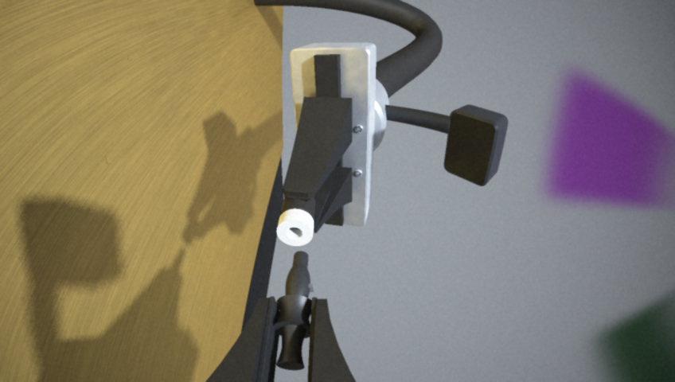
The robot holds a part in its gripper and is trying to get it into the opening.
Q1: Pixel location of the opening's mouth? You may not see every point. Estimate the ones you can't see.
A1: [294, 233]
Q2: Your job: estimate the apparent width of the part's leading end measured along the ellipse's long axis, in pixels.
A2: 15
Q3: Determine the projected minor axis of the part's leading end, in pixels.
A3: 10
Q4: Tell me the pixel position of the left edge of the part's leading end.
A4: [293, 254]
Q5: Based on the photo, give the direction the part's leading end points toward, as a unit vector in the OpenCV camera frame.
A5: [-0.01, -0.57, 0.82]
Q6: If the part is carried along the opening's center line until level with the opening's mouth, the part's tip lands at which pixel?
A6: [303, 233]
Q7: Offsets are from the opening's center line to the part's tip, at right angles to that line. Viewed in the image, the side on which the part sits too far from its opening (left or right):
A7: Right
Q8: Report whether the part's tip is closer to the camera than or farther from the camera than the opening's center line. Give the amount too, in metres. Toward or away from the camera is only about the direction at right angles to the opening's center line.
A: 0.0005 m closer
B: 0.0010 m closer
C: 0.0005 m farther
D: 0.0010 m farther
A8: B
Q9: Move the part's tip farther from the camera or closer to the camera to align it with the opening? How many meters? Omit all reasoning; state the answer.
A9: 0.0010 m farther
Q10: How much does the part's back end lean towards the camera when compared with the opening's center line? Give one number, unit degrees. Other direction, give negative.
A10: 0.1
